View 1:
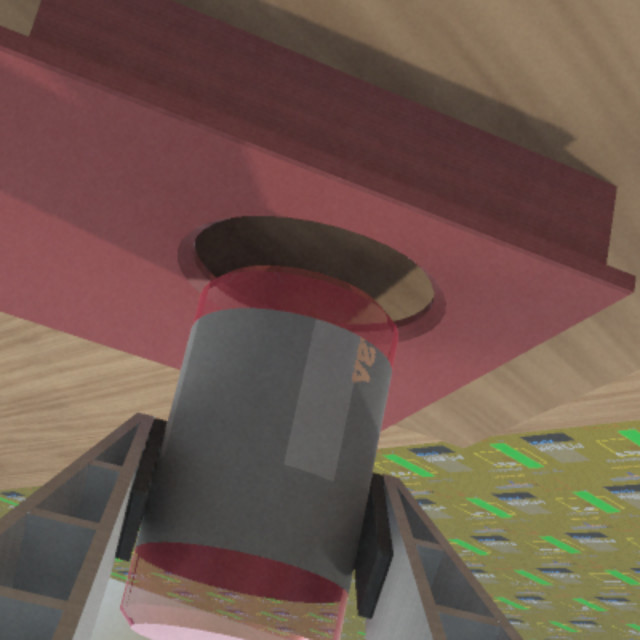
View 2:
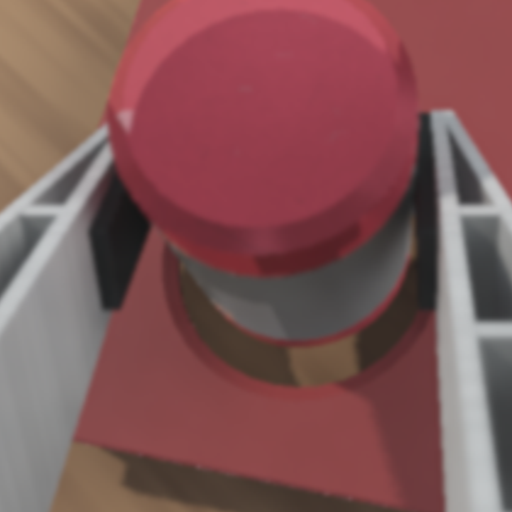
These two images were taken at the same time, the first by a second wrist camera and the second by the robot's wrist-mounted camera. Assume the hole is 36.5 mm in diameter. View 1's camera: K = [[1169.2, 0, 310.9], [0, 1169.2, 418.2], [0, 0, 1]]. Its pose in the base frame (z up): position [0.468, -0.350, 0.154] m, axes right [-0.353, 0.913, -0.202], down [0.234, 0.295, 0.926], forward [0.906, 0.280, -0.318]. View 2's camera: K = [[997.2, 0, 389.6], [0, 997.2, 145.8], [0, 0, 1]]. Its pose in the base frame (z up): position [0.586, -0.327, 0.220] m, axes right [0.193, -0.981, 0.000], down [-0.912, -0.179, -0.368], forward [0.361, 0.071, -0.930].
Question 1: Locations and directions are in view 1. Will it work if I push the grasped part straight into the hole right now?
Yes. It's lined up and straight, so slide it straight in.
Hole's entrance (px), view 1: x=310, y=286
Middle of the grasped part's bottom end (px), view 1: x=301, y=307
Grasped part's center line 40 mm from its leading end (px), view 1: x=242, y=569
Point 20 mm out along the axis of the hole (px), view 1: x=282, y=411
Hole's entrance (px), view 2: x=303, y=256
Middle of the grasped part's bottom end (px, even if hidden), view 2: x=305, y=244
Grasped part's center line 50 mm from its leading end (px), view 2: x=261, y=99
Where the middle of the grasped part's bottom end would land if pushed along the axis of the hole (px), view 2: x=306, y=250
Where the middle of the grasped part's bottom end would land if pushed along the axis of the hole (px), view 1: x=306, y=288
